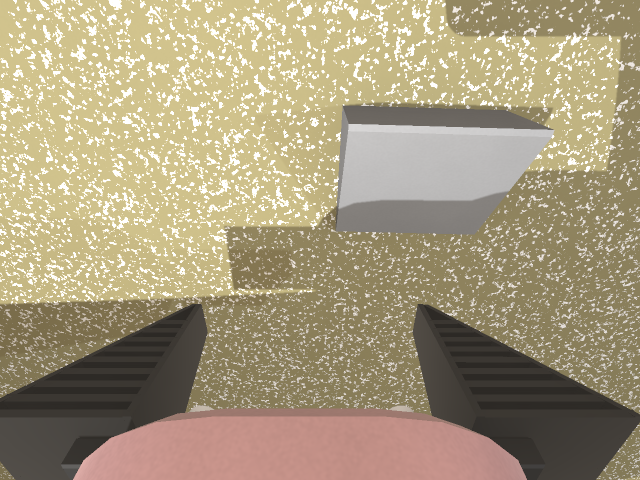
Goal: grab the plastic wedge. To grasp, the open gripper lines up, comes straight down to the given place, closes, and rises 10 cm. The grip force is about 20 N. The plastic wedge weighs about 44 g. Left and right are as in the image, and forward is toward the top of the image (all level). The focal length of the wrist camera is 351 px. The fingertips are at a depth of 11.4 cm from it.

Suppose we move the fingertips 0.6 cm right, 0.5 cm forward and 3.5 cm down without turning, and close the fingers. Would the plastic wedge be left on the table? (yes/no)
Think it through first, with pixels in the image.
Open fingertips: (243, 248) and (411, 248)
Their height above the table: 1.0 cm
Way in: clear.
Between the pads: nothing. They close 0.5 cm short of it.
Answer: yes

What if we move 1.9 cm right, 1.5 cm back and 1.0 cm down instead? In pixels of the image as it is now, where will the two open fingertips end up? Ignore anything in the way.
(270, 330) and (455, 330)

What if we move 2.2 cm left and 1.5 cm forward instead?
(124, 281) and (349, 281)

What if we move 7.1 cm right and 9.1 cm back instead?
(394, 468) and (544, 468)

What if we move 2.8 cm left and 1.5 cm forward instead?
(105, 282) and (330, 282)
